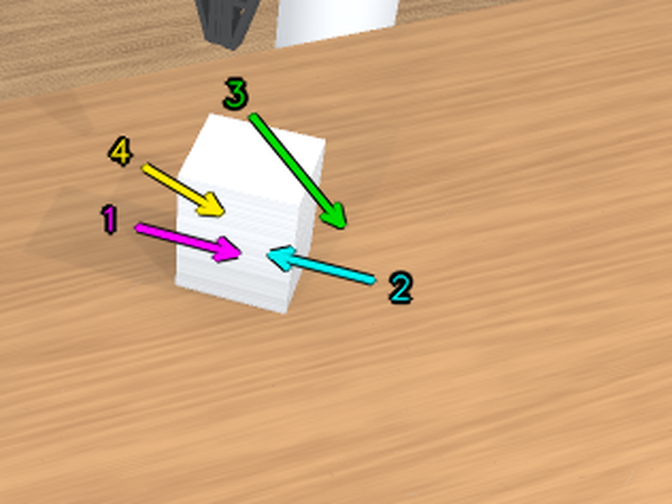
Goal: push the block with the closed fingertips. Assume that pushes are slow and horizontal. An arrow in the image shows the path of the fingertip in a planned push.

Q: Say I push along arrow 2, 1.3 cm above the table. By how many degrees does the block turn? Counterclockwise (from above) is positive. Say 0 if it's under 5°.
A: 0

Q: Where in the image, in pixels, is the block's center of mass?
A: (248, 215)

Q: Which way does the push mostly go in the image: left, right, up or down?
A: left

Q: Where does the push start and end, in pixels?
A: From (371, 280) to (272, 254)
